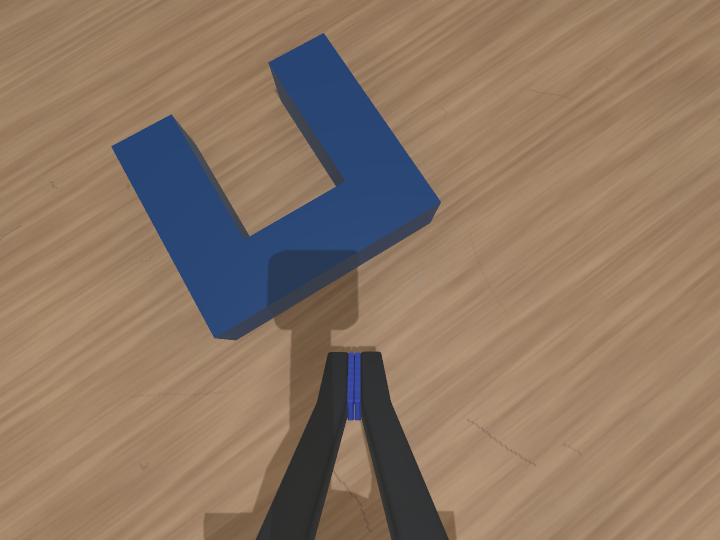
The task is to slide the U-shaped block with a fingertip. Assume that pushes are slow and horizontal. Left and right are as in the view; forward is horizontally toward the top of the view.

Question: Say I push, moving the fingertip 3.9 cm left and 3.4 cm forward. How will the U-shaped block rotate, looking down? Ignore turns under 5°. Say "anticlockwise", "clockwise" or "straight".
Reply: clockwise
